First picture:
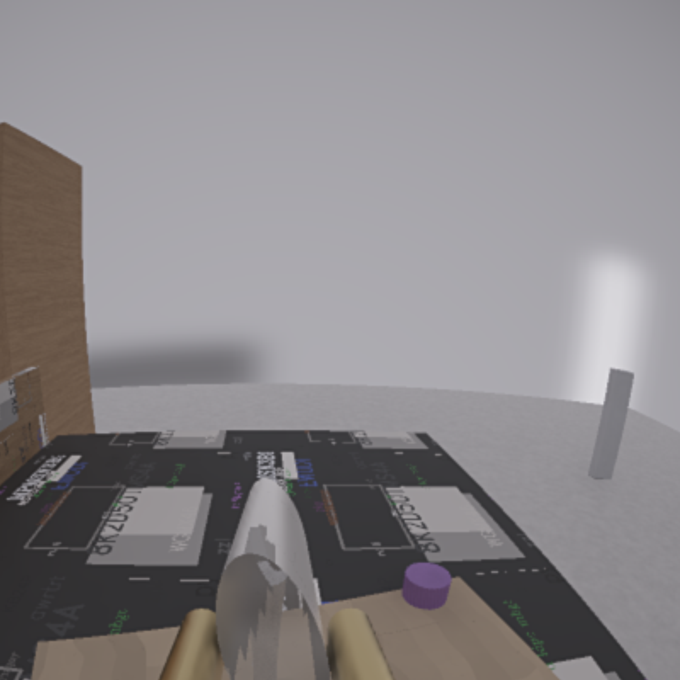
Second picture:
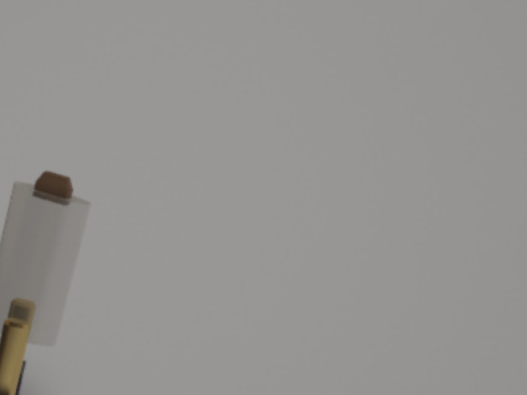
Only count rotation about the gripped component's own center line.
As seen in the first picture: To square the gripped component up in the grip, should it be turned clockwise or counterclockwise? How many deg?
Clockwise, 14 deg
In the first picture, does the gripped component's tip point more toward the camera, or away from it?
Away
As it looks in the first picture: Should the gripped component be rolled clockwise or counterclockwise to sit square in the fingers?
Clockwise
